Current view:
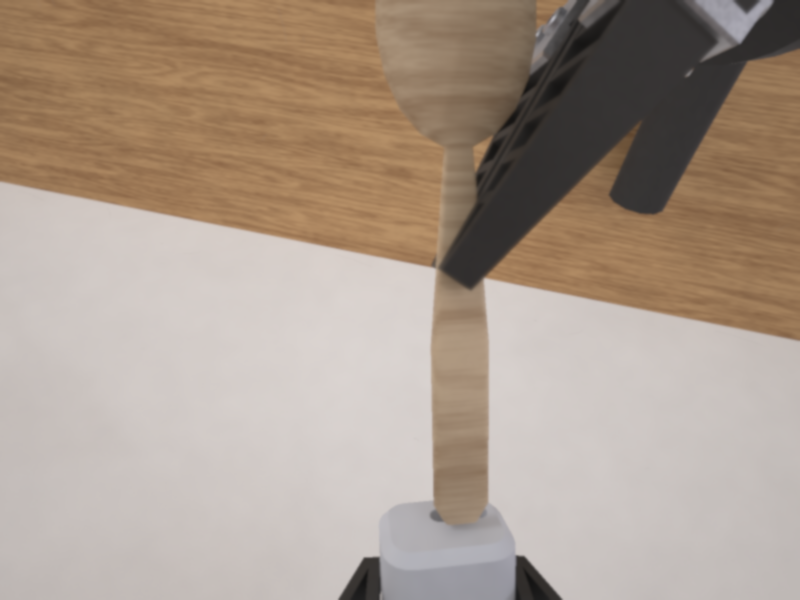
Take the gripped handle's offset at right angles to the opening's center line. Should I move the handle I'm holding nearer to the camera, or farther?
I should move it farther.
